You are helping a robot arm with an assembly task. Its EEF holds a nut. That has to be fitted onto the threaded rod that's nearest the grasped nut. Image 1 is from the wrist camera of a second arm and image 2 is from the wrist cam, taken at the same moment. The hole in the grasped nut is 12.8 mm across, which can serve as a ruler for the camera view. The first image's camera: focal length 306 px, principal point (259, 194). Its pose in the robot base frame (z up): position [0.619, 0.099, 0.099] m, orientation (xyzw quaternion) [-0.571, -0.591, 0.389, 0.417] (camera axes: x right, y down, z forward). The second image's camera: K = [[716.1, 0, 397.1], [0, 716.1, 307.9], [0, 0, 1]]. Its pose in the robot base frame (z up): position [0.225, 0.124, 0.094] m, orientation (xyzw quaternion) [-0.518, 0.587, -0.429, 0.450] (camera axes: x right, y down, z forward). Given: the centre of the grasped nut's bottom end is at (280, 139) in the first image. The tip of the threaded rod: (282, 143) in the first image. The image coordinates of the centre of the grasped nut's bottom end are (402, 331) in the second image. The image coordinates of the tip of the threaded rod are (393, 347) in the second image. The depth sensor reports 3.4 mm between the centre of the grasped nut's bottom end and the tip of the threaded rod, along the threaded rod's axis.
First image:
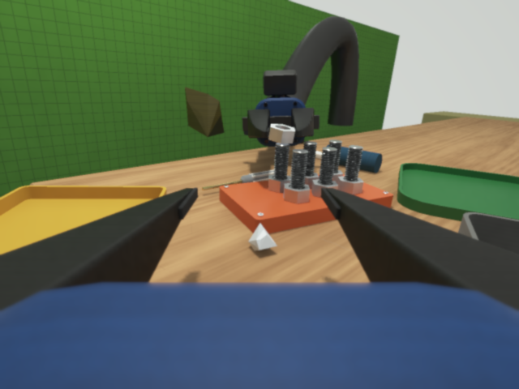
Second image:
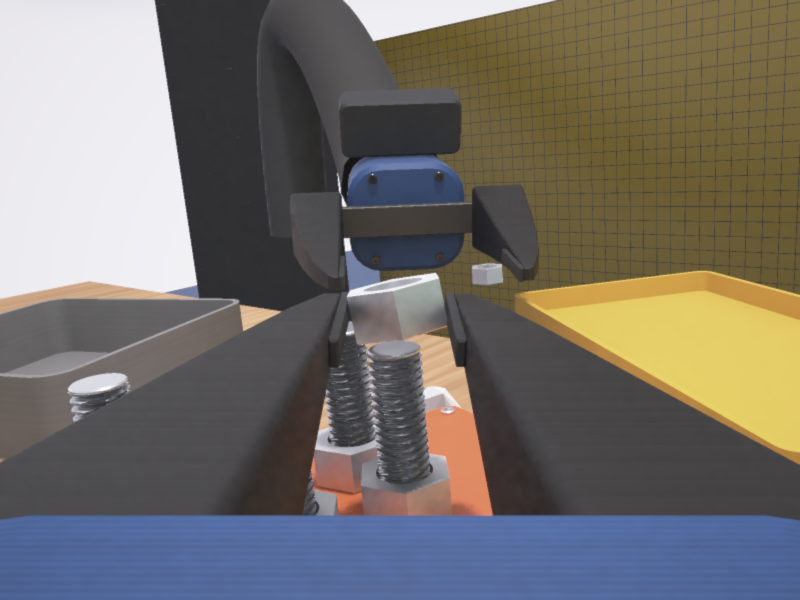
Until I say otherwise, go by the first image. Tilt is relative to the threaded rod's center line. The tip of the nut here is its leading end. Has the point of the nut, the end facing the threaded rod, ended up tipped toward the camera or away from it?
Away from it
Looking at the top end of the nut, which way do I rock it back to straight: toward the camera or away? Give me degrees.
Away from the camera, 5°
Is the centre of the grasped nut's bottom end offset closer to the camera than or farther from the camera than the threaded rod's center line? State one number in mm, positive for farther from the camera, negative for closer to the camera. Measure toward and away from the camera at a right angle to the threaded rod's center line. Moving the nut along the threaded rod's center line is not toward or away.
-0.7
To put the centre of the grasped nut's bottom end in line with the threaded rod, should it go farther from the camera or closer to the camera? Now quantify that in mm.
0.7 mm farther
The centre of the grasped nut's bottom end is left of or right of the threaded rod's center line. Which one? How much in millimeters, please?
2.1 mm left
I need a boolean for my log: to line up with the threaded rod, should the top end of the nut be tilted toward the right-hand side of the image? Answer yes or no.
no
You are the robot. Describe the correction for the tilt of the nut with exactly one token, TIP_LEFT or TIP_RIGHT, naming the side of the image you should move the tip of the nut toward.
TIP_RIGHT
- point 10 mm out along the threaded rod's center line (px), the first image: (283, 131)
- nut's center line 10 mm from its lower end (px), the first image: (282, 127)
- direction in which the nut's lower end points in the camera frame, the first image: [-0.16, 0.89, 0.43]
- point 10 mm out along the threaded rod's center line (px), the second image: (389, 302)
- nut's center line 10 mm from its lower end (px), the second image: (392, 285)
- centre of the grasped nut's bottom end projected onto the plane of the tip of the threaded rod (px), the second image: (403, 346)
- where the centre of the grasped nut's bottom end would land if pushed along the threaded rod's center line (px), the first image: (280, 143)
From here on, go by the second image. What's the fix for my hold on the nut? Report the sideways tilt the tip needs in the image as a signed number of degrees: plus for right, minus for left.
-7°
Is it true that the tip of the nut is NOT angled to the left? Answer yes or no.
yes
